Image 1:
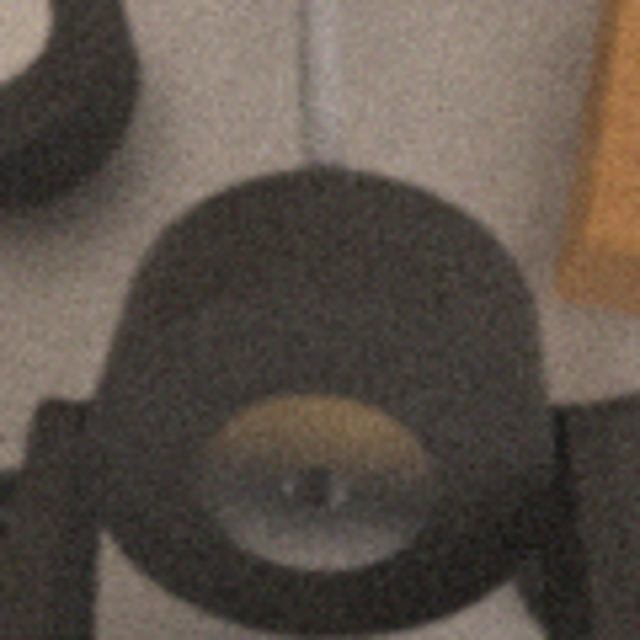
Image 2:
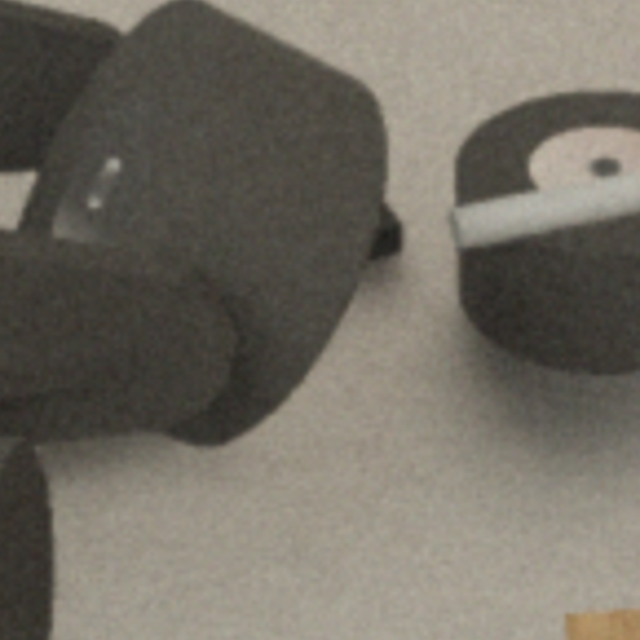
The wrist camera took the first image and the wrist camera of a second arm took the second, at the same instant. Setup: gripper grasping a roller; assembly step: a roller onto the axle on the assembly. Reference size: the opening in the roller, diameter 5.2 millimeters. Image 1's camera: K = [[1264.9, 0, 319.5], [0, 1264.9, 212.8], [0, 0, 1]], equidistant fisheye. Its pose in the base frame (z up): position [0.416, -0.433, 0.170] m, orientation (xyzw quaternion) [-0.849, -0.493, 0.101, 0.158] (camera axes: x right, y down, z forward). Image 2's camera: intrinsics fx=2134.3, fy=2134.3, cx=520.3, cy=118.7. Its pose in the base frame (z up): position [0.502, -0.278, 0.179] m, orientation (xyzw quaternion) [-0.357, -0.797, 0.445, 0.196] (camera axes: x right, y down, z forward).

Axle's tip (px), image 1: (322, 167)
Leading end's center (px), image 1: (331, 347)
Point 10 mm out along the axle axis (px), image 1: (323, 258)
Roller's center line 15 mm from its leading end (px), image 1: (320, 449)
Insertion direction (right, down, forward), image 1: [-0.02, -0.93, 0.37]
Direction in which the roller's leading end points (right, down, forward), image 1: [0.07, -0.52, 0.85]
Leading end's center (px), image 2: (274, 260)
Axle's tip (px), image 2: (455, 229)
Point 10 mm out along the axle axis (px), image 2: (364, 247)
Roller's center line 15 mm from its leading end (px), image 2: (149, 204)
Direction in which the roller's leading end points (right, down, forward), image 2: [0.78, 0.41, 0.48]
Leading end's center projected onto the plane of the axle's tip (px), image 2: (456, 223)
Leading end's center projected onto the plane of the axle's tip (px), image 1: (327, 163)
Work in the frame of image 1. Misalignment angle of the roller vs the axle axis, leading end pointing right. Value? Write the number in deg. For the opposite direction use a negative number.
4
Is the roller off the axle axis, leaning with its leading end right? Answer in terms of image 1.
Yes
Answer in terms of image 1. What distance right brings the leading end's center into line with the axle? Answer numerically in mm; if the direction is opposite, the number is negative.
-0.5
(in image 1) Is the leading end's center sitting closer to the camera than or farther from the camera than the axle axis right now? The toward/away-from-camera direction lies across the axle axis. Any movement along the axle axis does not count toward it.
Closer
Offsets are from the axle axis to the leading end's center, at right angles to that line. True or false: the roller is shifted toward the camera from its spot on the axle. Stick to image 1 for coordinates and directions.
True
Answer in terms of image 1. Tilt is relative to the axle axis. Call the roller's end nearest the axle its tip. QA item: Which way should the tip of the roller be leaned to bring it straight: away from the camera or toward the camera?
The tip should be leaned 37° toward the camera.
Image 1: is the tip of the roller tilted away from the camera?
yes
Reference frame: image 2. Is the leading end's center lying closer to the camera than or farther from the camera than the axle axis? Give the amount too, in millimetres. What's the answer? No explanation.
1.1 mm closer
